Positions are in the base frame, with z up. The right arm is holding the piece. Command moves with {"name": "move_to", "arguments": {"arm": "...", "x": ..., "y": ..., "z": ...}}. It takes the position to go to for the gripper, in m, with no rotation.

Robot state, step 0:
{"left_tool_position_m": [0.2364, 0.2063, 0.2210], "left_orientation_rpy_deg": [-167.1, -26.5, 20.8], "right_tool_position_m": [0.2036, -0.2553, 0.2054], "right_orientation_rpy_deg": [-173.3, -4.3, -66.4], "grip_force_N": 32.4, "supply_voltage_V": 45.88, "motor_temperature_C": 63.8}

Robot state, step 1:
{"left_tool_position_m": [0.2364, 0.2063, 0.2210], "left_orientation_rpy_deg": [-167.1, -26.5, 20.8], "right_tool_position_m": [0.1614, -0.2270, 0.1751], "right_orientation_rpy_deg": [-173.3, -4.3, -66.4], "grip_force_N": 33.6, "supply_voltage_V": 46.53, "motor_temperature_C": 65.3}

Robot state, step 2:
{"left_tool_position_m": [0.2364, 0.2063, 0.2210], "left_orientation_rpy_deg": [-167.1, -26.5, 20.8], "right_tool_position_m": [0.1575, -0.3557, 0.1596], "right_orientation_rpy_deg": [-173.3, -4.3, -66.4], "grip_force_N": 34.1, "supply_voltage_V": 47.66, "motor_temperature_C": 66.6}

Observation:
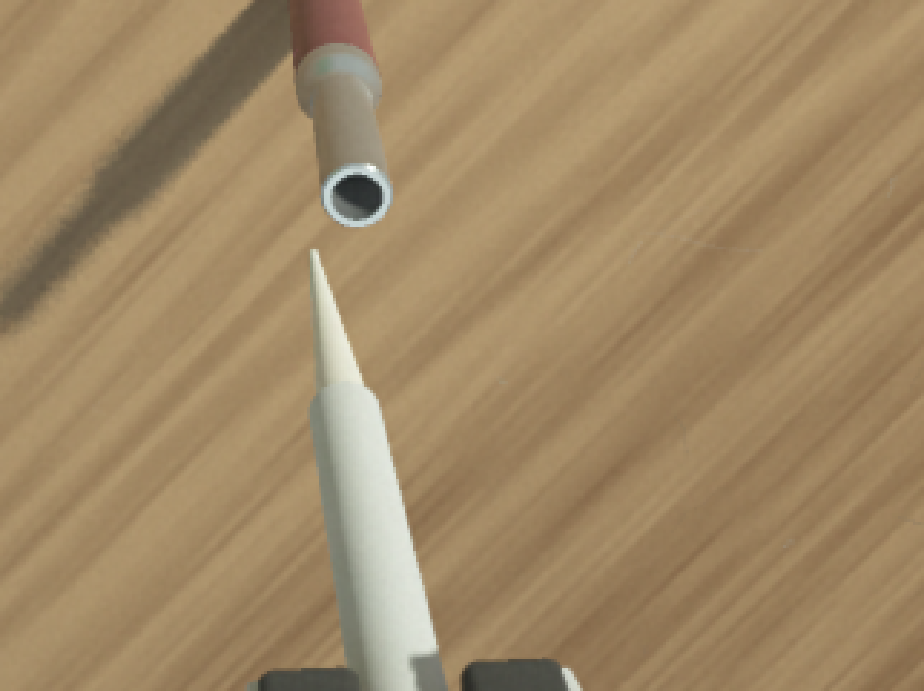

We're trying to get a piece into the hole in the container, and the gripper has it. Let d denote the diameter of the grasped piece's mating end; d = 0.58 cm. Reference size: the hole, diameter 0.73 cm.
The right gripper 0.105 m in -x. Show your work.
Now at [0.1575, -0.3557, 0.1596]
Move by [-0.1050, 0.0000, 0.0000]
x: 0.1575 - 0.1050 = 0.0525
y: -0.3557 + 0.0000 = -0.3557
z: 0.1596 + 0.0000 = 0.1596
Answer: {"name": "move_to", "arguments": {"arm": "right", "x": 0.0525, "y": -0.3557, "z": 0.1596}}
